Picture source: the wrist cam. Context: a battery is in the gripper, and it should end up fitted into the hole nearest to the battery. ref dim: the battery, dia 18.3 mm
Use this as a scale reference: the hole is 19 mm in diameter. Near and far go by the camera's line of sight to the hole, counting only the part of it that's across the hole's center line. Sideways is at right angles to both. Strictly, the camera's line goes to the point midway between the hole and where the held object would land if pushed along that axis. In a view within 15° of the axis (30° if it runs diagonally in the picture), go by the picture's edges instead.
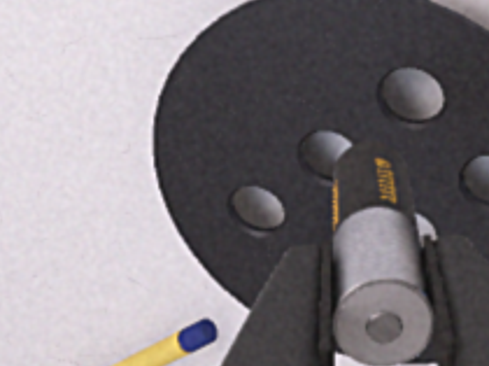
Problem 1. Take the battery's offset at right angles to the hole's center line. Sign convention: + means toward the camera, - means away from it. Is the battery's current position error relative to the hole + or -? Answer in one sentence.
The error is +.
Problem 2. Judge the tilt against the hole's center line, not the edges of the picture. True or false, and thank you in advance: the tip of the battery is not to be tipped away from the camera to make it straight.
True
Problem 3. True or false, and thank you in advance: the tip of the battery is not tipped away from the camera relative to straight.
False
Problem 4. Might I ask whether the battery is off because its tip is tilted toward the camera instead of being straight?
No
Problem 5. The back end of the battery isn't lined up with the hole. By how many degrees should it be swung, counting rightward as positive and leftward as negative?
-12°
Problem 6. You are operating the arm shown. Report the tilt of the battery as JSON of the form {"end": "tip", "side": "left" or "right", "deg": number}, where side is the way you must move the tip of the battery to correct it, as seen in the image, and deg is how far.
{"end": "tip", "side": "right", "deg": 12}
